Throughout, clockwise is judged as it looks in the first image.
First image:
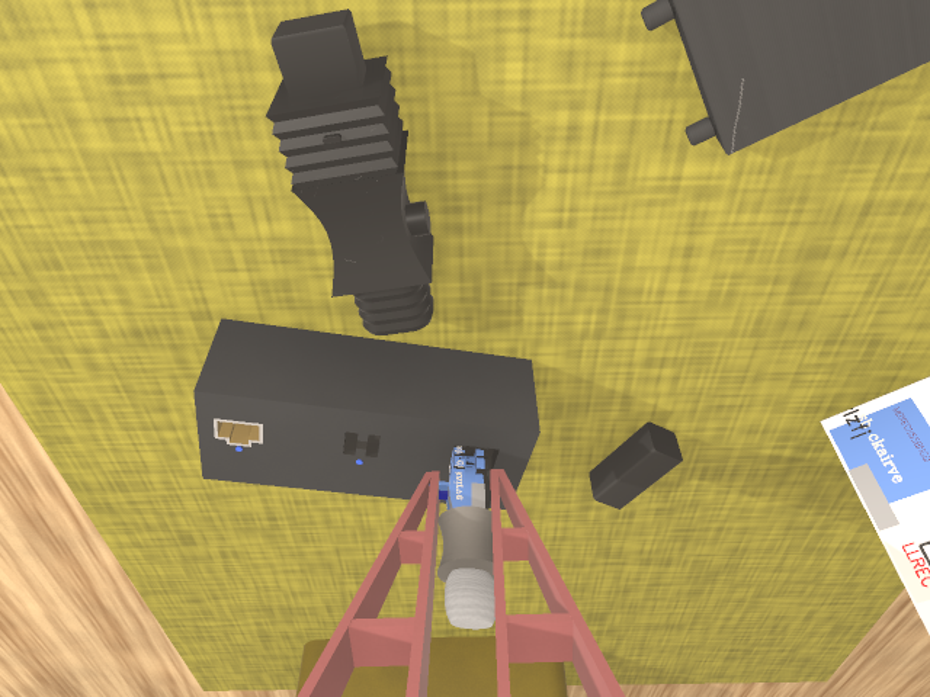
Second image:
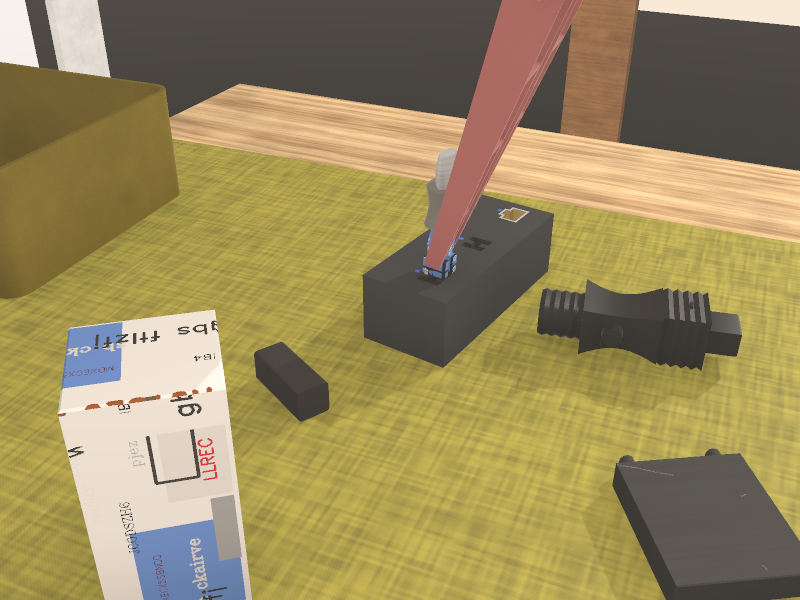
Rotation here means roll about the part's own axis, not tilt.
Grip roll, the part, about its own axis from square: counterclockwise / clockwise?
clockwise
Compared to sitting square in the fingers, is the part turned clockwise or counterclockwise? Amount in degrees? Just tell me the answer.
clockwise, 12 deg
